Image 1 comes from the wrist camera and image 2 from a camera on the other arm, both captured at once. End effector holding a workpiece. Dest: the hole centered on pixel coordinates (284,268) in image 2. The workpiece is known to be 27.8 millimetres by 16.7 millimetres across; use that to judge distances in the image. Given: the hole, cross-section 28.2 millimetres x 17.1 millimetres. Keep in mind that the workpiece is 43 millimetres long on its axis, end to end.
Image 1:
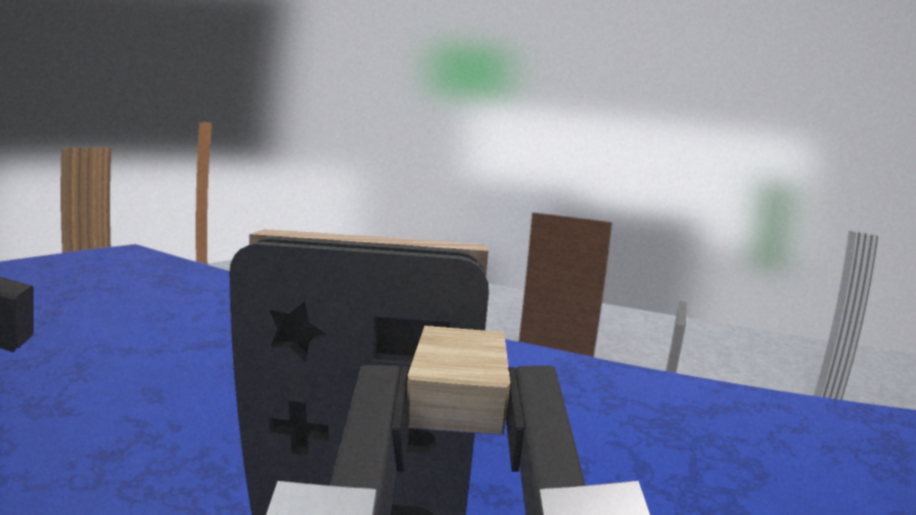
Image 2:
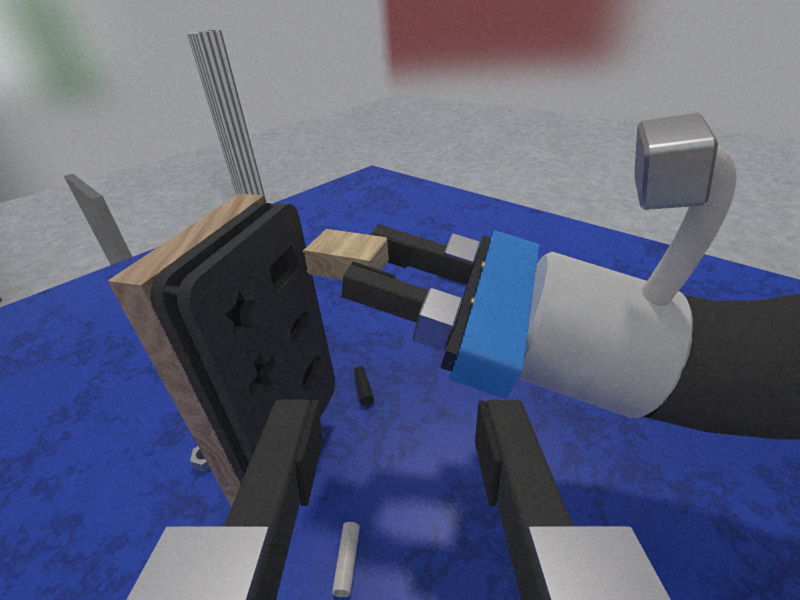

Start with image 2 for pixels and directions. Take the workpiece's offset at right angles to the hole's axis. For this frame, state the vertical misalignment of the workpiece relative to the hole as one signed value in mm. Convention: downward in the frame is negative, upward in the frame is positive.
+13 mm
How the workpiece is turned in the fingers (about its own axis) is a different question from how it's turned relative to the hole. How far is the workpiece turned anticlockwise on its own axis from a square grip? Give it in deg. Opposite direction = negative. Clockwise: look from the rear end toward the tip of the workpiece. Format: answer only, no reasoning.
-4
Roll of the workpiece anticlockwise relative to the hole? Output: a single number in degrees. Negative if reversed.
1
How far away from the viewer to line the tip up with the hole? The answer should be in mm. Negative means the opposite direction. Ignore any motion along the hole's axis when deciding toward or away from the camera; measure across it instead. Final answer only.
-15
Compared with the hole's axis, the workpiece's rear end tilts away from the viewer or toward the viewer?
Toward
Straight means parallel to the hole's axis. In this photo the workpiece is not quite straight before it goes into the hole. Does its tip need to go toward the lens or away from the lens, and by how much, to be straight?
Toward the lens, 2°
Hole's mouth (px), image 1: (410, 341)
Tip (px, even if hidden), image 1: (462, 350)
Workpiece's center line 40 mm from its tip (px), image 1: (457, 402)
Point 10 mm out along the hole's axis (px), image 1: (408, 351)
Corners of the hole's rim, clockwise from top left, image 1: (375, 317), (449, 323), (446, 365), (373, 359)
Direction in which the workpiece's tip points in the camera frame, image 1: [0.05, -0.19, 0.98]
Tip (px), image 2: (316, 250)
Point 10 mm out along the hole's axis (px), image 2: (299, 270)
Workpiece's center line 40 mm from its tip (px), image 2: (374, 260)
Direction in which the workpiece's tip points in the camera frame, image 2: [-0.93, -0.17, 0.31]
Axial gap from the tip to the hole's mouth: 12 mm
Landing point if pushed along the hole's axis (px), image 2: (298, 249)
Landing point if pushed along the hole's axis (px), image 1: (461, 338)
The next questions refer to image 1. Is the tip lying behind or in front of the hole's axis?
In front
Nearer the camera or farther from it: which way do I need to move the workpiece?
Farther from it.
